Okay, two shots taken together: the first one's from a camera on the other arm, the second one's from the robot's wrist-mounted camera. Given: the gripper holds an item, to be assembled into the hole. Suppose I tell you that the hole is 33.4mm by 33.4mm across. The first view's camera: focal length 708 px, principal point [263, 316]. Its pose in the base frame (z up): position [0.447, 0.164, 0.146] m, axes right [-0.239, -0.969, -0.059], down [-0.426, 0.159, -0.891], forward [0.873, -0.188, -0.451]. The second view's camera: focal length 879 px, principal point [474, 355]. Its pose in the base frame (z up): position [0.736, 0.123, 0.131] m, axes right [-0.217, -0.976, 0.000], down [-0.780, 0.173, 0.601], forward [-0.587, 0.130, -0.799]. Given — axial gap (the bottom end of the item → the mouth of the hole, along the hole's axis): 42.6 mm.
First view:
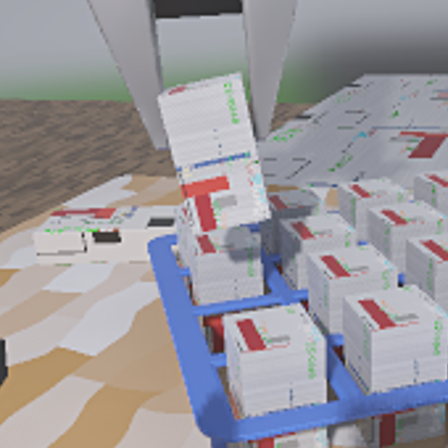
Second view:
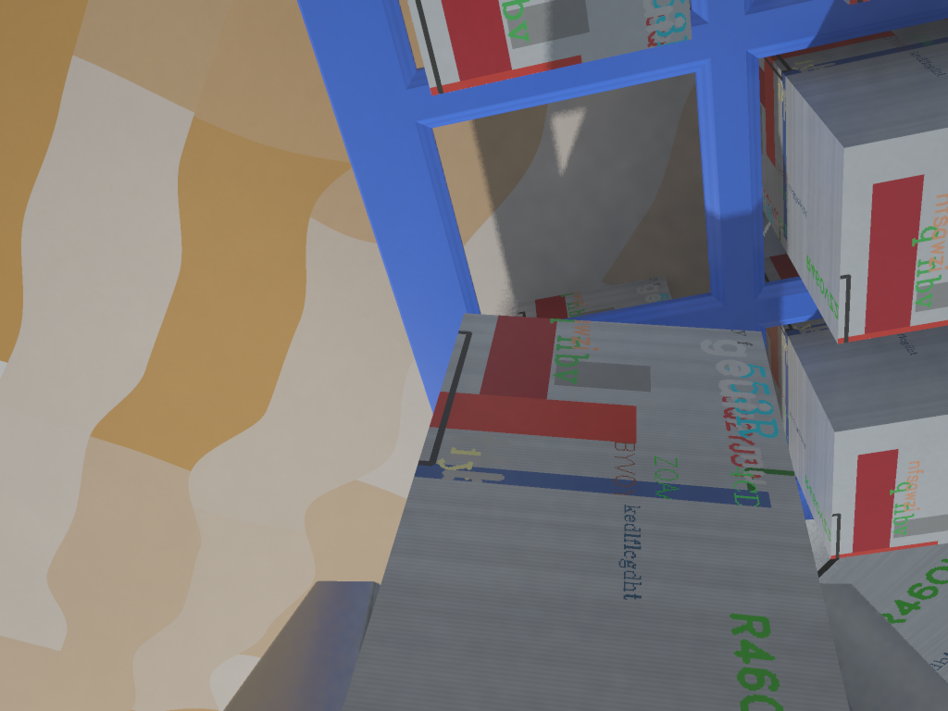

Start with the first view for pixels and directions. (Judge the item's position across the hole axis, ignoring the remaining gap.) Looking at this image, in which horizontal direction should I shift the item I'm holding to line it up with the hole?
To the right.
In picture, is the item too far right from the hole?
No
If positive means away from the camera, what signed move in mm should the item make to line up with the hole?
+0.6 mm
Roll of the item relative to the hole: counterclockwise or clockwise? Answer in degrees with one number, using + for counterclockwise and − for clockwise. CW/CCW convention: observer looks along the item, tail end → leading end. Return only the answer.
-11
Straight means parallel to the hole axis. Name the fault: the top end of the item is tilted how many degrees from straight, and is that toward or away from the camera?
4 degrees away from the camera
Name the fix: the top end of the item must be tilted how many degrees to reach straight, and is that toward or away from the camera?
4 degrees toward the camera
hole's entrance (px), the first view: [247, 324]
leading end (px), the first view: [232, 215]
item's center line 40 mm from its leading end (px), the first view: [204, 97]
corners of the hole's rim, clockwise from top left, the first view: [195, 312], [278, 299], [303, 337], [210, 352]
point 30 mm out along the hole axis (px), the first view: [241, 248]
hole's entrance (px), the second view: [581, 220]
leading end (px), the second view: [600, 437]
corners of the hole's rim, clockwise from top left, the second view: [431, 131], [697, 74], [713, 299], [486, 339]
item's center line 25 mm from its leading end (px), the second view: [590, 649]
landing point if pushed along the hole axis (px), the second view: [564, 225]
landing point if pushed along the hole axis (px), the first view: [241, 325]
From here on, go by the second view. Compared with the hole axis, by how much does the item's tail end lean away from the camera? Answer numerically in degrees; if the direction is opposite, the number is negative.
-5
